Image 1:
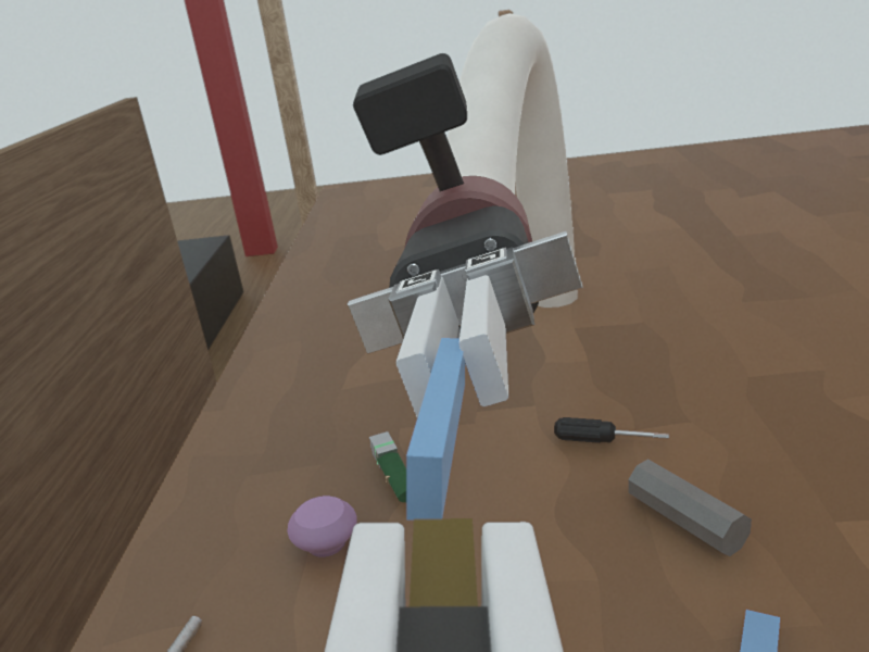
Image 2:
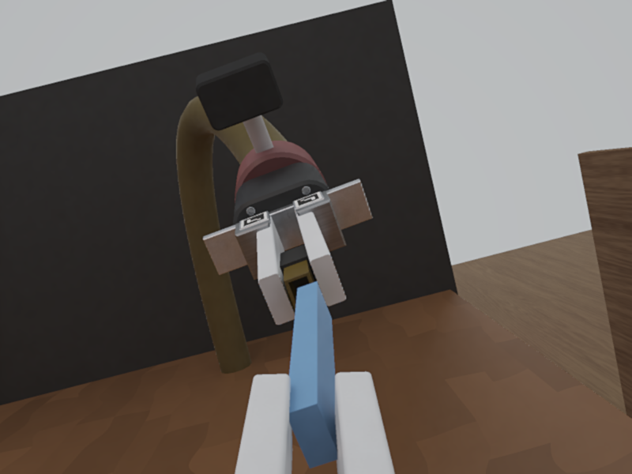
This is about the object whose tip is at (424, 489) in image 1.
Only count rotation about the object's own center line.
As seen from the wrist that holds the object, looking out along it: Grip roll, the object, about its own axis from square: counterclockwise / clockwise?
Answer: Counterclockwise

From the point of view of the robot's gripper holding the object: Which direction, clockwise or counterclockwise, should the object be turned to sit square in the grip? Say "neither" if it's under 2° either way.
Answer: Clockwise

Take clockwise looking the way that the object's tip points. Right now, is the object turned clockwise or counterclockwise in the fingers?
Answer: Counterclockwise
